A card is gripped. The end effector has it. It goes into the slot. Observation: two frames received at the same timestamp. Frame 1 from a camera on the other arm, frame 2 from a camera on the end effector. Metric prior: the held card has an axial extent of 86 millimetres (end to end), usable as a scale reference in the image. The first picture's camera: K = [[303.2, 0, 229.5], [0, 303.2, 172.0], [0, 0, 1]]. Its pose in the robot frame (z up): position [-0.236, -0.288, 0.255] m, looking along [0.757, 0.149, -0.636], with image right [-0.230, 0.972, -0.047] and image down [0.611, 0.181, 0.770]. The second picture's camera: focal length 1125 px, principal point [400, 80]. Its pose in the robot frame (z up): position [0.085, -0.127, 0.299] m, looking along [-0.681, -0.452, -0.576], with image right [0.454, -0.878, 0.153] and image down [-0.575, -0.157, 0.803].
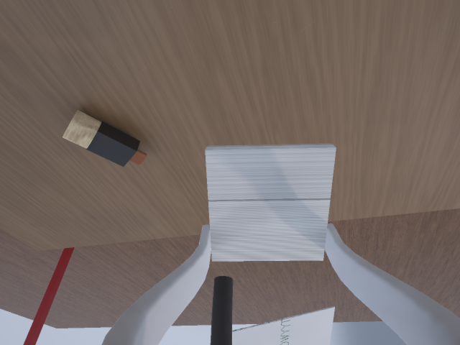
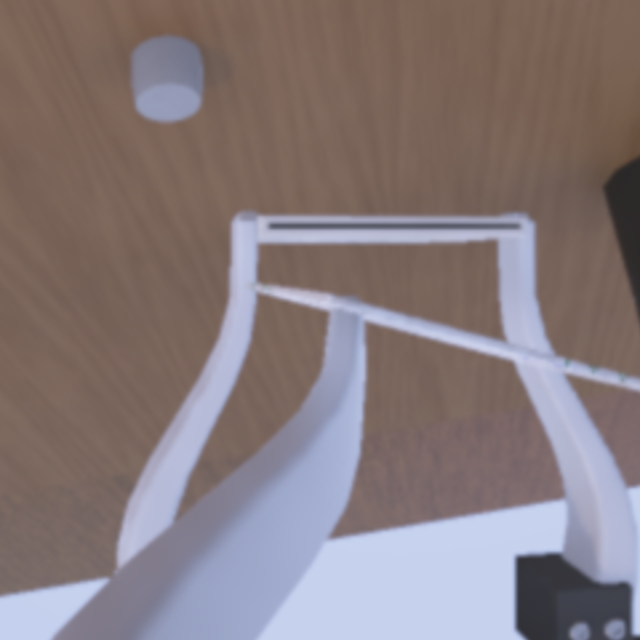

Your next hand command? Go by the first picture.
Turn the card 15 degrees counterclockwise, as seen from its back end. Shift the card 10.5 mm left and 17.2 mm away from the camera. Then push it straight in.
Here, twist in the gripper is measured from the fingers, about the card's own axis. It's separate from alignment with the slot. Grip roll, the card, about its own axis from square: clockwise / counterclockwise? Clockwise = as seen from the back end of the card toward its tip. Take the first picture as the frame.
Clockwise
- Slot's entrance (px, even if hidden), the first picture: [266, 258]
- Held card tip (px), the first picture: [285, 318]
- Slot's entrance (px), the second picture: [398, 226]
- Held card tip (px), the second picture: [384, 322]
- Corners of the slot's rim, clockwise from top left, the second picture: [272, 222], [517, 223], [517, 229], [272, 229]
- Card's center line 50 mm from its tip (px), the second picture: [462, 339]
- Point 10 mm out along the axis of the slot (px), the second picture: [410, 224]
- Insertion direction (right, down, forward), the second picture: [-0.24, 0.16, 0.96]
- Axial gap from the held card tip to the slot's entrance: 21.2 mm
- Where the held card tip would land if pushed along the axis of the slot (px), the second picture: [361, 317]
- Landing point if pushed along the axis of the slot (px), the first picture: [287, 284]
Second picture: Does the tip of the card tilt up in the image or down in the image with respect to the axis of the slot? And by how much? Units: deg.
0 degrees
